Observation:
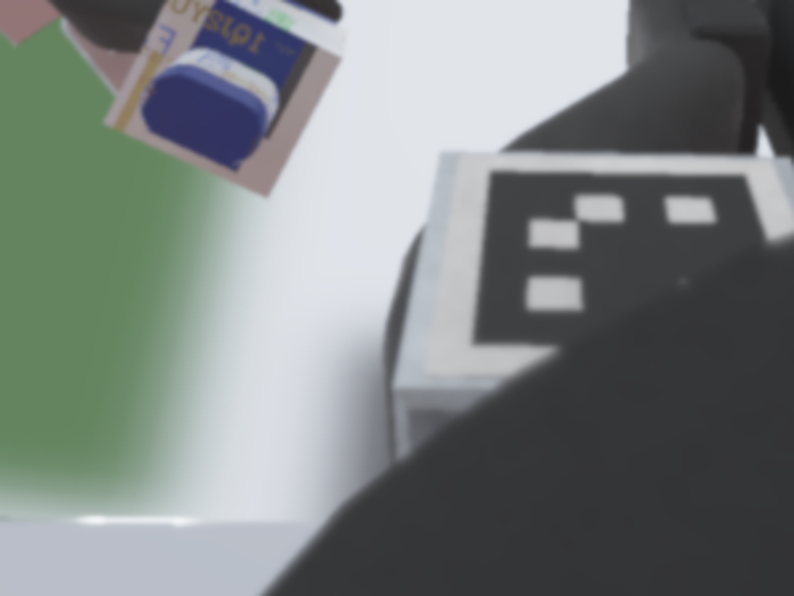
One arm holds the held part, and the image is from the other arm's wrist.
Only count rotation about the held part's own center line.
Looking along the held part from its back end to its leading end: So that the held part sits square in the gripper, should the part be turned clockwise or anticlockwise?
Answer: anticlockwise

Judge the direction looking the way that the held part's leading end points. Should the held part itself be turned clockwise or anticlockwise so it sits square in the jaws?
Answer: anticlockwise

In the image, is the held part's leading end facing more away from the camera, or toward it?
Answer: toward
